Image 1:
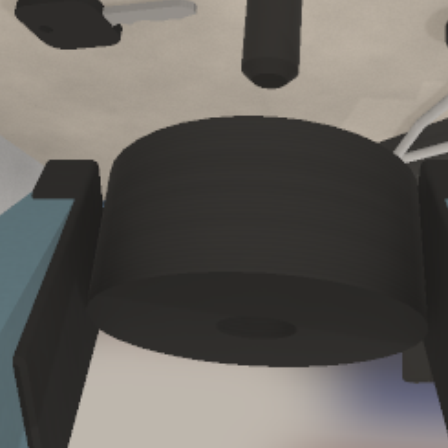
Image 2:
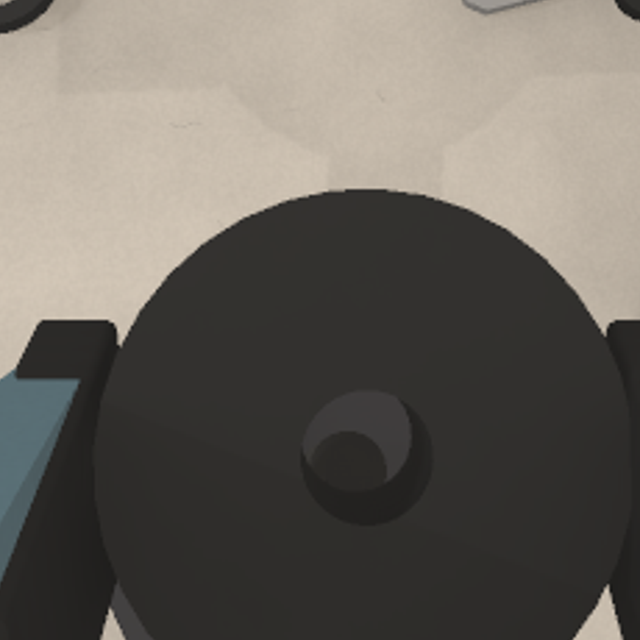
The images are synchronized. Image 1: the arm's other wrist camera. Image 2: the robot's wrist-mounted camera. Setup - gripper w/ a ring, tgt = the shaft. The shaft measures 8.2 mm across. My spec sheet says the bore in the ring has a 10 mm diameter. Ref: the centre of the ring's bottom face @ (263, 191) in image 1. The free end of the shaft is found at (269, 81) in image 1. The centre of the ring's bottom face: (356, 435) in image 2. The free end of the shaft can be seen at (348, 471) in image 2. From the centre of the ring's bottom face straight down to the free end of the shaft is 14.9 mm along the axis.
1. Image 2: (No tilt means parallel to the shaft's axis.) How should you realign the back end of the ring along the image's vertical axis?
Tilt it up
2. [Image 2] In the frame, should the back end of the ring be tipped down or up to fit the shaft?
up
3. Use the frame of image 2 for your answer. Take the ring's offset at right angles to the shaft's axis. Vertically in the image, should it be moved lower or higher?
Lower
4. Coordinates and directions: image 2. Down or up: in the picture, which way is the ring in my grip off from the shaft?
up
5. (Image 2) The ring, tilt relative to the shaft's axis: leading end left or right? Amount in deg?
right, 1 deg
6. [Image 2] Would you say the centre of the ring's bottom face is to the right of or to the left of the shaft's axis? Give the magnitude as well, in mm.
left, 0.1 mm
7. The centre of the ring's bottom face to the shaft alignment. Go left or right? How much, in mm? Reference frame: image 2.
right, 0.1 mm
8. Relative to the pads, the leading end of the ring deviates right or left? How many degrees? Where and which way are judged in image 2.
left, 3 deg
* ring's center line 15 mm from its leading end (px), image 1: (257, 304)
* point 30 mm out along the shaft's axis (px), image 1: (254, 303)
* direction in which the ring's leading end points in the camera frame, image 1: [0.05, -0.84, 0.55]
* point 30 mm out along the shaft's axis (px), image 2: (369, 472)
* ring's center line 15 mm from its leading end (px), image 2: (365, 453)
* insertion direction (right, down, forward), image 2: [-0.07, 0.23, 0.97]
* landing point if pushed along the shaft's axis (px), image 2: (347, 439)
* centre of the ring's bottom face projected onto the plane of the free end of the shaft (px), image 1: (269, 91)
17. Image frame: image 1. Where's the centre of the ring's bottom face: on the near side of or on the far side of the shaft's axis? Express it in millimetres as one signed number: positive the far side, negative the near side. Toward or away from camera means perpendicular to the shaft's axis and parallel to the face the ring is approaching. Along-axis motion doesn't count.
3.2
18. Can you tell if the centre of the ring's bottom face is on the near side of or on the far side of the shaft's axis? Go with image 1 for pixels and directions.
far side
